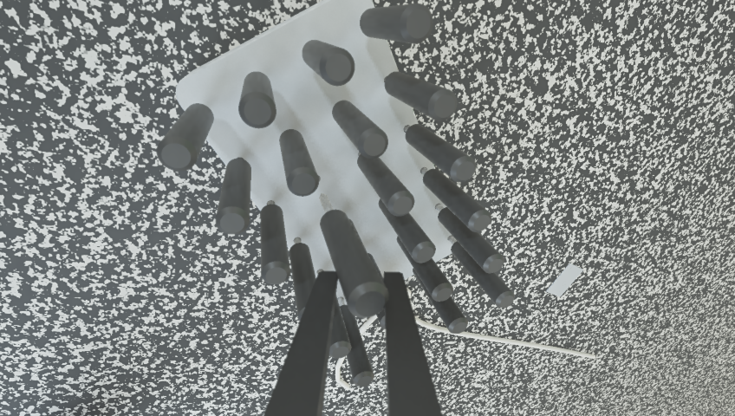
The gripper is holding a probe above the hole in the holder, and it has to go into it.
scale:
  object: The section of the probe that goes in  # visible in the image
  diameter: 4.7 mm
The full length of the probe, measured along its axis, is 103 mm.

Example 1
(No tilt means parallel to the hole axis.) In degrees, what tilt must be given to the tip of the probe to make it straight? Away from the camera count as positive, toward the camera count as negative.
-5°
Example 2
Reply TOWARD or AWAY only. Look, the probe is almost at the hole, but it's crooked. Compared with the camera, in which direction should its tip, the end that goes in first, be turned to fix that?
TOWARD
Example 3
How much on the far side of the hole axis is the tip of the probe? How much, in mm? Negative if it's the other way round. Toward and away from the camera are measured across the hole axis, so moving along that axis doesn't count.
-4.2
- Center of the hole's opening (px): [316, 178]
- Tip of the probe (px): [321, 193]
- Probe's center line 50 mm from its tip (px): [337, 230]
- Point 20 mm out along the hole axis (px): [321, 191]
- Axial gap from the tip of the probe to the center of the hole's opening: 31.2 mm
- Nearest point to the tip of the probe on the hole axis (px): [324, 199]
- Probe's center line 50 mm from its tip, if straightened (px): [338, 239]
